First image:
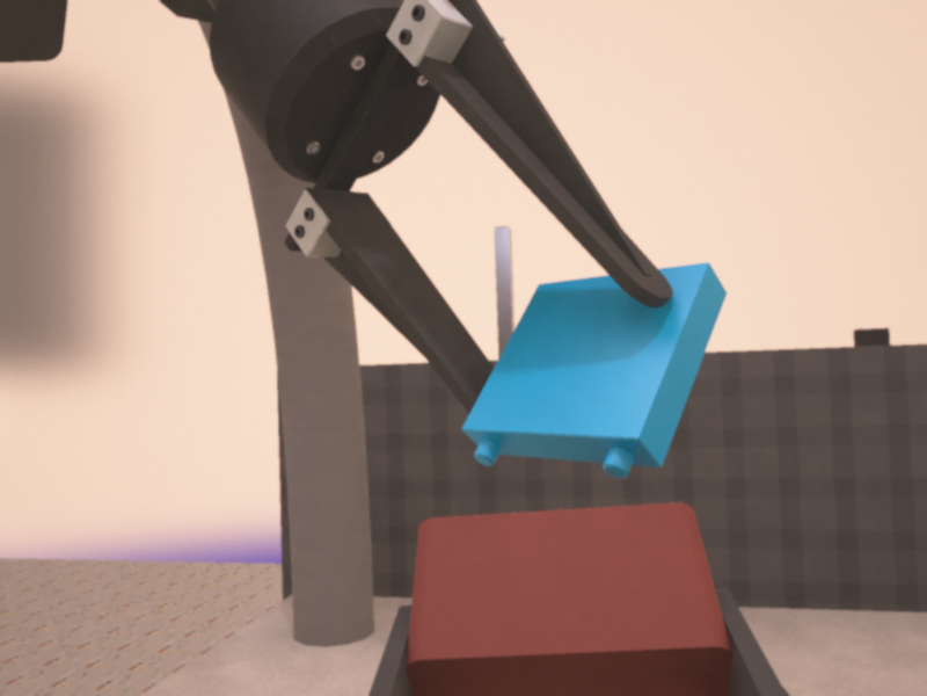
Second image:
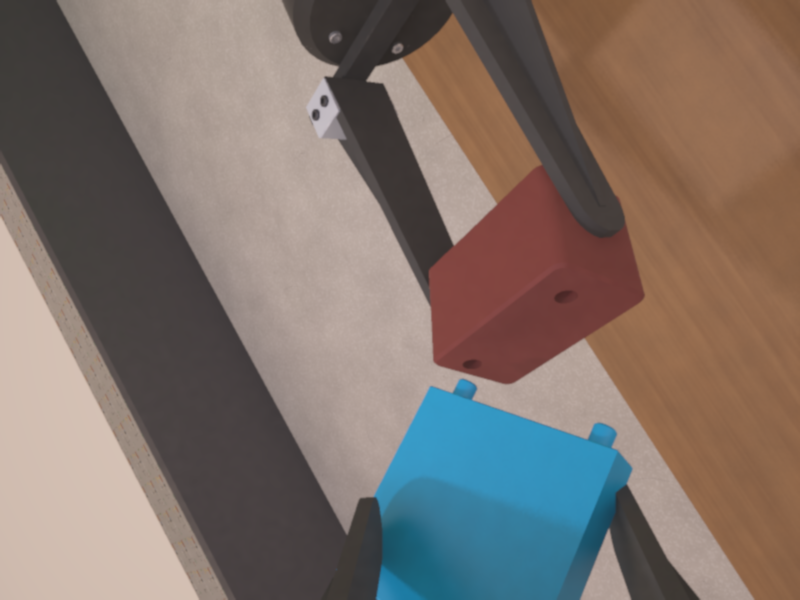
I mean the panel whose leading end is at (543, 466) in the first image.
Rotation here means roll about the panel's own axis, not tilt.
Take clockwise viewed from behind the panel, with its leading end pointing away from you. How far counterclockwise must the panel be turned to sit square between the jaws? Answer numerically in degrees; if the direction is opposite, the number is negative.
-28

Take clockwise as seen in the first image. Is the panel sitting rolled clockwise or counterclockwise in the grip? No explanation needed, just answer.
clockwise
